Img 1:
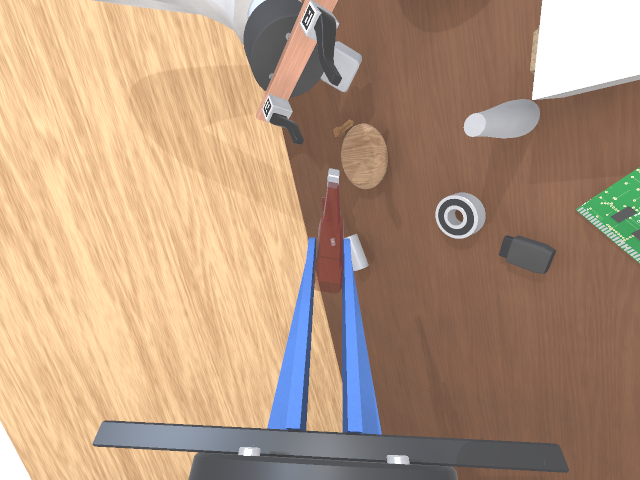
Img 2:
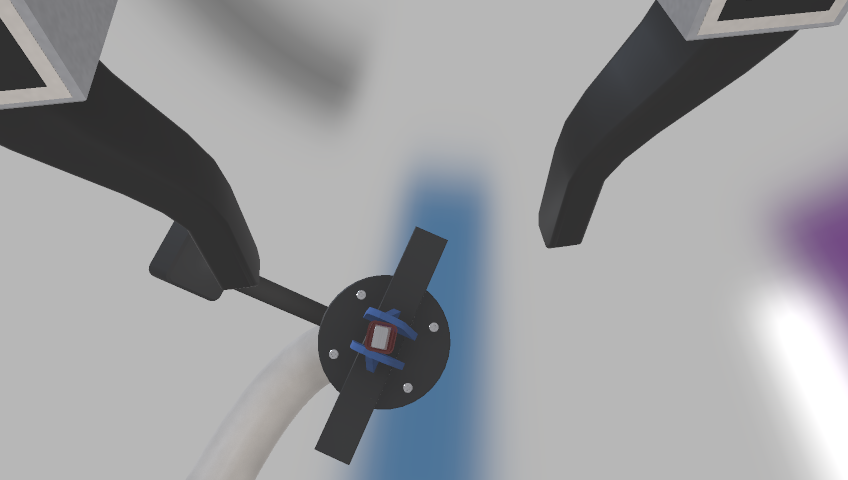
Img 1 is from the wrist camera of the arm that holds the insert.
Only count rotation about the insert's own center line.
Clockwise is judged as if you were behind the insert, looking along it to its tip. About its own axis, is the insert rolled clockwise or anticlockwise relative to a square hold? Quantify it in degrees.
Clockwise, 12°
